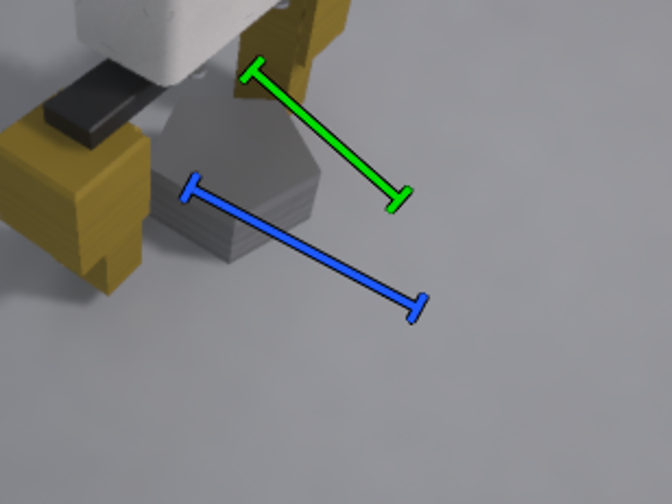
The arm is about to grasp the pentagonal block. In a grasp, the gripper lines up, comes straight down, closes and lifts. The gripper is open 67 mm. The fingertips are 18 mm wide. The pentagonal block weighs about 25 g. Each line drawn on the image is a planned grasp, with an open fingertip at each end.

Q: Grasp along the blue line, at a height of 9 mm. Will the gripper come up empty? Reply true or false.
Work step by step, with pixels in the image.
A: Open fingertips: [190, 187] and [417, 308]
Way in: a finger hits the pentagonal block at [205, 144].
Answer: true
